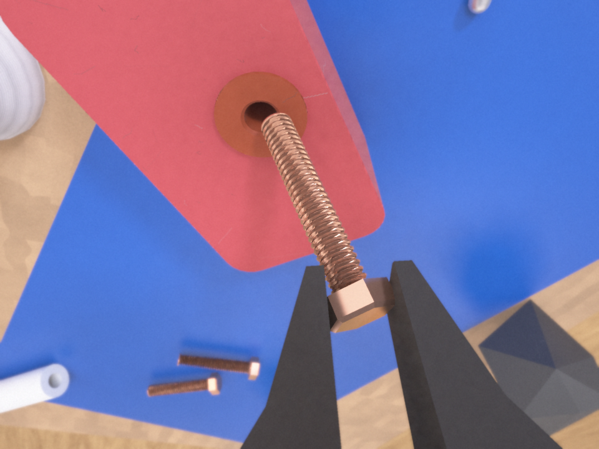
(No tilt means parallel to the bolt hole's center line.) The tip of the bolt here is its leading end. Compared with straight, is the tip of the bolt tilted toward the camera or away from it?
The tip is tilted 15.3° toward the camera.
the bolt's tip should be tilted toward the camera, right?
no
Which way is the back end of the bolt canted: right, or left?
It's canted right.
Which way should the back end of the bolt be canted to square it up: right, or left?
It should be canted left.
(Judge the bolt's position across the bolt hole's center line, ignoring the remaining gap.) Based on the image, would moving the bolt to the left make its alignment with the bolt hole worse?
No
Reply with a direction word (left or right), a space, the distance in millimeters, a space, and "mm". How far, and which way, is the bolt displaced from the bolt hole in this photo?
right 3.7 mm
